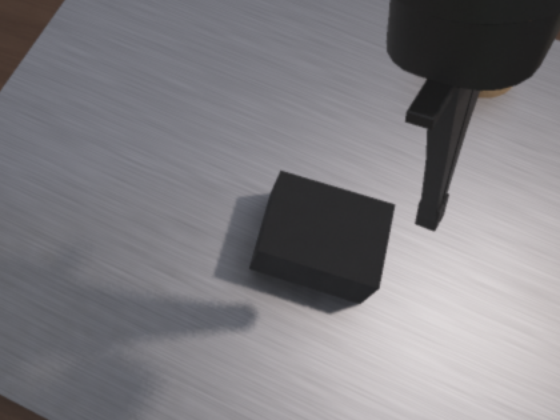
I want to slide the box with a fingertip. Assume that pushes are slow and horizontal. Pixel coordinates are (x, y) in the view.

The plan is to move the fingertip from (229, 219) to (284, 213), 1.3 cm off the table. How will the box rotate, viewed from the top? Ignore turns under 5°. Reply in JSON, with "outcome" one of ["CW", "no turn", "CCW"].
{"outcome": "CW"}
